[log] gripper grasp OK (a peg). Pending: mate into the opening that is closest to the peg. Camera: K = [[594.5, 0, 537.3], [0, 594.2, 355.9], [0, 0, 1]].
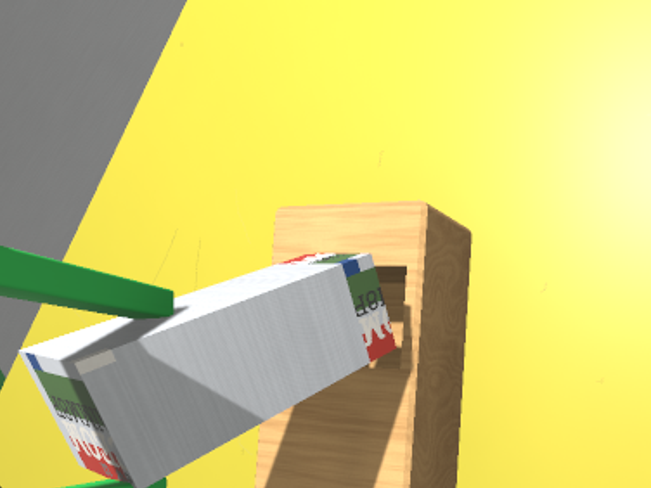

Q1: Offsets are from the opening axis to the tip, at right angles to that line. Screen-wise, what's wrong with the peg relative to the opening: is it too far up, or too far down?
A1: It's too far up on the screen.
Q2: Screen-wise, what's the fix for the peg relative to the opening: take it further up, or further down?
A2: Take it further down on the screen.
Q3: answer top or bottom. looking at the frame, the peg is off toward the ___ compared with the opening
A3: top
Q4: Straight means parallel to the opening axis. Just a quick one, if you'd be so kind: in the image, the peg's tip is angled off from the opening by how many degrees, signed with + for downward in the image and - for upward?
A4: -29.9°
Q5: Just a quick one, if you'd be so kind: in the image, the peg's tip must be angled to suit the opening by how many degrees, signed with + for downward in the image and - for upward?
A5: +29.9°
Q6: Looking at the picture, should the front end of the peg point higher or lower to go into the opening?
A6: lower
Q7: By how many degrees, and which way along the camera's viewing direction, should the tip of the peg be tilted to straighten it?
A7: 11.2° away from the camera
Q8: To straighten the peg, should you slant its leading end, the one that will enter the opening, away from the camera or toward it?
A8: away
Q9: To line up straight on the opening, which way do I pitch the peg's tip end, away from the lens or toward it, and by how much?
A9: Away from the lens, 11.2°
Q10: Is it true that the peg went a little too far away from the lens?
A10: No
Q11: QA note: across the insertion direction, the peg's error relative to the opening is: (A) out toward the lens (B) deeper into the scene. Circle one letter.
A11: A
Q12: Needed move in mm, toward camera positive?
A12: -5.7 mm
